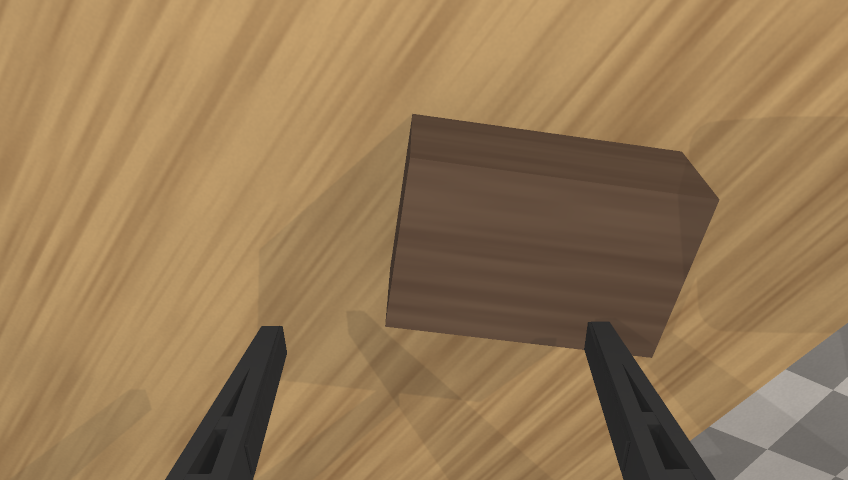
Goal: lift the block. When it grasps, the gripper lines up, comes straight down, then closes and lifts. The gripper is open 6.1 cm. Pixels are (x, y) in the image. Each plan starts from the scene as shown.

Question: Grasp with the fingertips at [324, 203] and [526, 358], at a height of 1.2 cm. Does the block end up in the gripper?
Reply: No.

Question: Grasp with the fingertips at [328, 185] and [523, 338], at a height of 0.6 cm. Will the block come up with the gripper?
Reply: No
